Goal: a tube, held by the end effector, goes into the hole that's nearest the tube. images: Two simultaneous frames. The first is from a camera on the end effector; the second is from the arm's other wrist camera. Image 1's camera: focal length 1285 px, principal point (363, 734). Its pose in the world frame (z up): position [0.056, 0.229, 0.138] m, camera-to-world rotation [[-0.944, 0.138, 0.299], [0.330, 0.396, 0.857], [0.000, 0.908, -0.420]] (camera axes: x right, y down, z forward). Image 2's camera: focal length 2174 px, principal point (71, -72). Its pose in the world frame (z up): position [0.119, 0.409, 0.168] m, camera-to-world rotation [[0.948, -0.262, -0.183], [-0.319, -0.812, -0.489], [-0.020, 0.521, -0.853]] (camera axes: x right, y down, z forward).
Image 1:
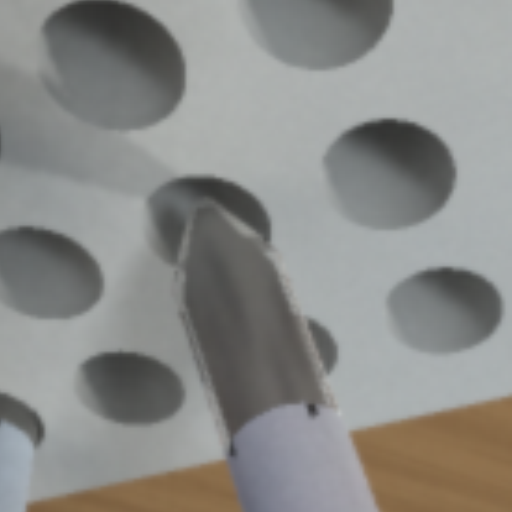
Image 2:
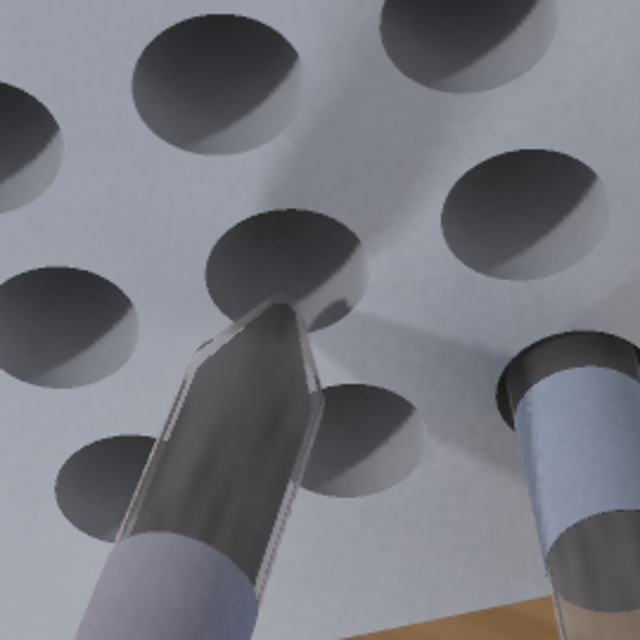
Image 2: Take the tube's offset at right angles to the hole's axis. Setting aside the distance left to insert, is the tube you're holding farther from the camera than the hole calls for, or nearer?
Farther
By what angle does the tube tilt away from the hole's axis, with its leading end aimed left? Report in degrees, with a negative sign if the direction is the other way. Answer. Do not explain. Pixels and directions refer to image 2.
-17
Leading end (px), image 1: (203, 209)
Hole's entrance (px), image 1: (206, 228)
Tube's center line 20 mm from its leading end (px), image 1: (262, 376)
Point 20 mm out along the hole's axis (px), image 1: (194, 403)
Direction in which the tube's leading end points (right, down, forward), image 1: [-0.30, -0.86, 0.41]
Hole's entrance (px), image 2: (287, 273)
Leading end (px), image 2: (284, 307)
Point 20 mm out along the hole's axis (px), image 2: (307, 477)
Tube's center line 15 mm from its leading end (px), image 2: (232, 450)
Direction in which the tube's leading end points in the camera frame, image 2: [0.31, -0.50, 0.80]
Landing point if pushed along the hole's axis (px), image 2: (284, 302)
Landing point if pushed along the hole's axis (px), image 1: (203, 204)
